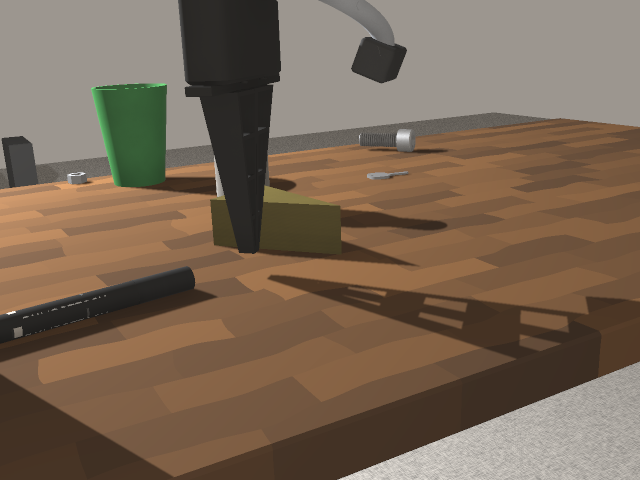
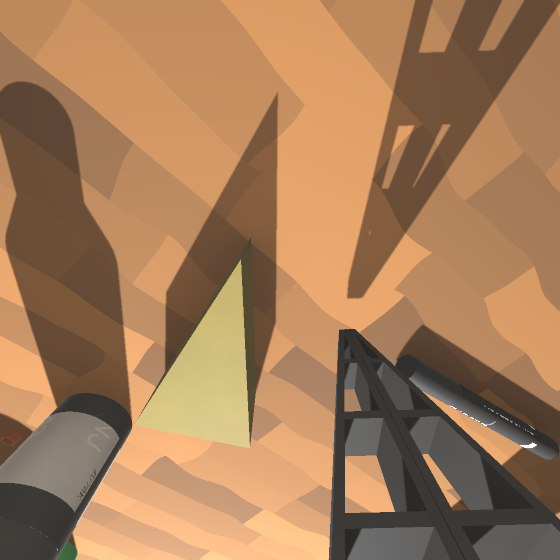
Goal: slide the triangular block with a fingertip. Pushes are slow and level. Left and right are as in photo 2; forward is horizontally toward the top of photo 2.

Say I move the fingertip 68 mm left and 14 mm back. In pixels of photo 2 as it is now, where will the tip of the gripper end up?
(226, 358)

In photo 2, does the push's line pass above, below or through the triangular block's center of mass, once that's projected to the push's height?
Through it

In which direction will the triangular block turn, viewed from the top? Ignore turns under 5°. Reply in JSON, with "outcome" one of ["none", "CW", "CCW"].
{"outcome": "none"}
